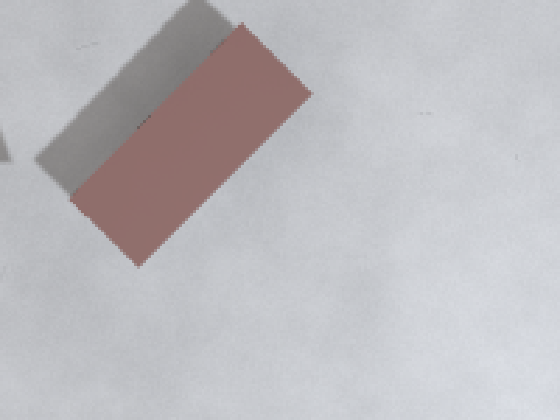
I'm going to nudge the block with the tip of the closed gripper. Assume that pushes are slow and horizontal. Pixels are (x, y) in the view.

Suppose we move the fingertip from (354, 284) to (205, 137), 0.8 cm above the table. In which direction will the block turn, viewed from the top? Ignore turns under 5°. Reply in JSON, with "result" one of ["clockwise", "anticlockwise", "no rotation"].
{"result": "anticlockwise"}
